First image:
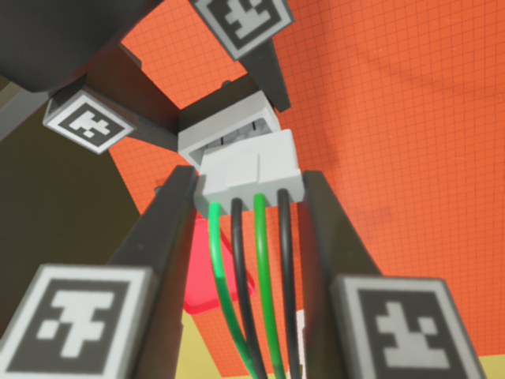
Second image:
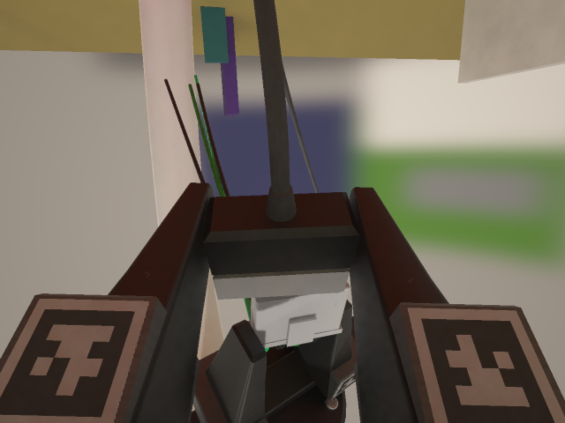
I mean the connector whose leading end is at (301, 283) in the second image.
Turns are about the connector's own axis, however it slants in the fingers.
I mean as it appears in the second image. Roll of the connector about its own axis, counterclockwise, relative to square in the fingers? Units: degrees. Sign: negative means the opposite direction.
-19

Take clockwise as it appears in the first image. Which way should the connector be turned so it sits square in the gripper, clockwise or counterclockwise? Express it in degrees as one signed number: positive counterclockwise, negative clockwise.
-19

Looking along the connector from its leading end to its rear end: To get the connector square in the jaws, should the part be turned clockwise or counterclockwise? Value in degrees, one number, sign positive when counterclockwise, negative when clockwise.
19
